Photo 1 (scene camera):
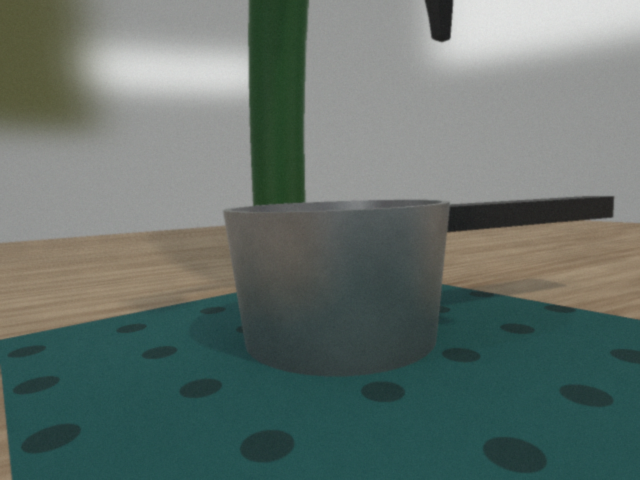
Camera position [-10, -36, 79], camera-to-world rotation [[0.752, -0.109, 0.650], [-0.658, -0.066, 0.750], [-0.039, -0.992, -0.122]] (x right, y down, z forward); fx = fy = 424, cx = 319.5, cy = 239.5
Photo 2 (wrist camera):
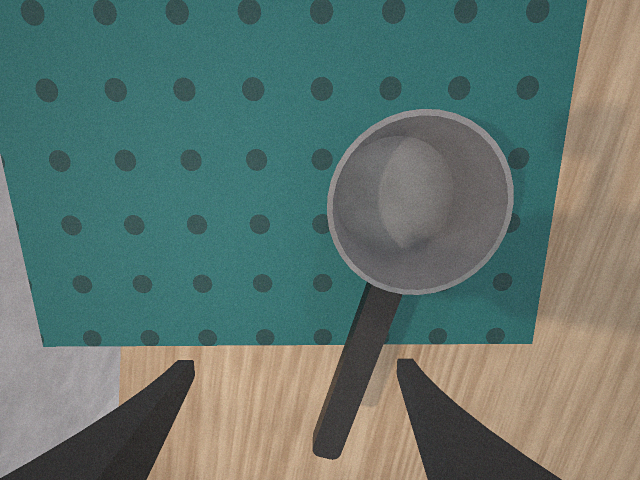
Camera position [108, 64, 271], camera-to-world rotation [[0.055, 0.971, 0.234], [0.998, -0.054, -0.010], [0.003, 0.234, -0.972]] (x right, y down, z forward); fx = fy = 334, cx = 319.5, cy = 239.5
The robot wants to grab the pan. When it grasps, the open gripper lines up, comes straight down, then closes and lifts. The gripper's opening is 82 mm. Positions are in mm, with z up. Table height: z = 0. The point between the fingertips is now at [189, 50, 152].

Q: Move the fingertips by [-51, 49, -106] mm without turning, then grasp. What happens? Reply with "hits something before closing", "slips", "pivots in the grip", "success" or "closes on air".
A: success

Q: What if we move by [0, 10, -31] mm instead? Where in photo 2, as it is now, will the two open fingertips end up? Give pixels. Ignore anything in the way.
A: [236, 328] and [402, 327]

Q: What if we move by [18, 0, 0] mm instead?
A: [200, 405] and [397, 404]
